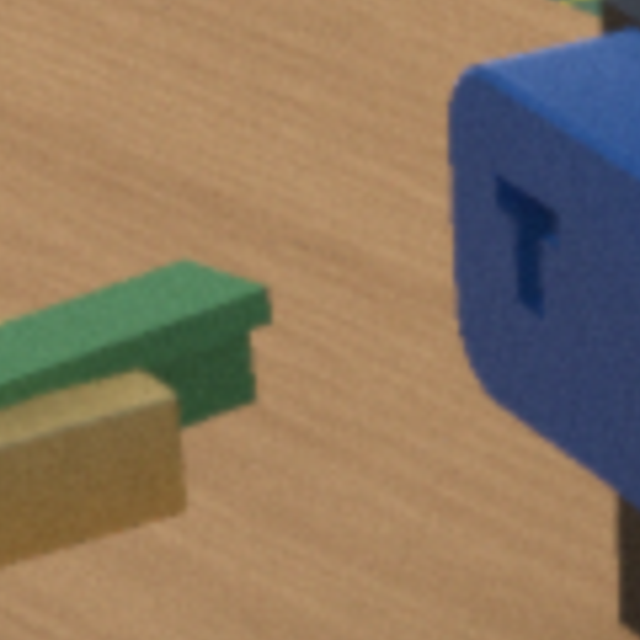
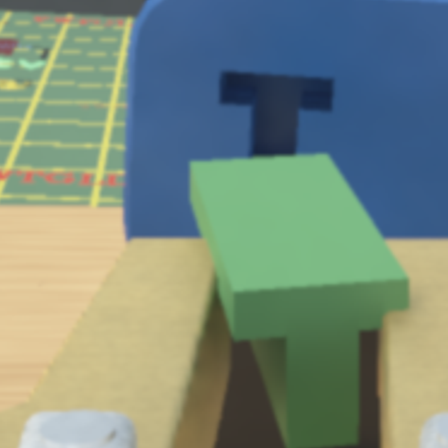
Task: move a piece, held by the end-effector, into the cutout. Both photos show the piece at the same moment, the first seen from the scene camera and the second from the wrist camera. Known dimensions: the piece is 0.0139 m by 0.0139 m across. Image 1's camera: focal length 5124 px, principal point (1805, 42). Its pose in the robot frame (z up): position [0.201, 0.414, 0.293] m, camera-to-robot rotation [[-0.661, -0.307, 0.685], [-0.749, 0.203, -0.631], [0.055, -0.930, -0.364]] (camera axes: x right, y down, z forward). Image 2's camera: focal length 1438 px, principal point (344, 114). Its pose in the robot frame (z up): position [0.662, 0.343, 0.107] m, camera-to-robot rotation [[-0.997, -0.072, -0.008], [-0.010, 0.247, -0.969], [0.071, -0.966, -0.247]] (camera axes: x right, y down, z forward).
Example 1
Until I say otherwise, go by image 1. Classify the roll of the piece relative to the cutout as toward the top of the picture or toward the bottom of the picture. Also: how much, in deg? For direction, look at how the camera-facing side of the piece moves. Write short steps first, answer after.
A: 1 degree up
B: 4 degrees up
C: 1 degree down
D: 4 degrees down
Across its tip, its midline runs from (227, 272) to (240, 394)
Matched to the cutout, that would run from (230, 273) to (237, 393)
So it's rolled about 4° toward the top of the picture
So: B
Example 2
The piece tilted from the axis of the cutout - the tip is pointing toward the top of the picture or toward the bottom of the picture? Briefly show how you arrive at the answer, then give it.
Tip at (233, 333)
10 mm back along its center line: (153, 363)
If it were straight, that would be at (143, 356)
The difference has a component of 8.8 px toward the bottom of the picture
At about 9.65 px/mm, that's 8.8 / 9.65 = 0.9 mm
Its back end leans asin(0.9 / 10) = 5° that way, so its tip points toward the top of the picture
So: Up
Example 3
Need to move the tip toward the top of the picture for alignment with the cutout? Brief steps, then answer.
Tip at (233, 333), cutout at (528, 251)
Gap along the axis ≈ 34.5 mm
Pushed straight in, it lands at (531, 258)
Its miss has a component of 7.4 px toward the bottom of the picture
Scale that way ≈ 9.15 px/mm
Offset = 7.4 / 9.15 = 0.8 mm
So: Yes
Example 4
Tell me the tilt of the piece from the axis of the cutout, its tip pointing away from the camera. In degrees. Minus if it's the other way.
11
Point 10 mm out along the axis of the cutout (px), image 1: (444, 272)
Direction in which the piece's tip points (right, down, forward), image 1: [0.59, -0.26, 0.76]
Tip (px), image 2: (260, 223)
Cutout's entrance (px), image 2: (273, 129)
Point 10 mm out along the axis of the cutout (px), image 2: (269, 151)
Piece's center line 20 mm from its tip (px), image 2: (292, 298)
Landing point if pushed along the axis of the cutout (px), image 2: (278, 134)
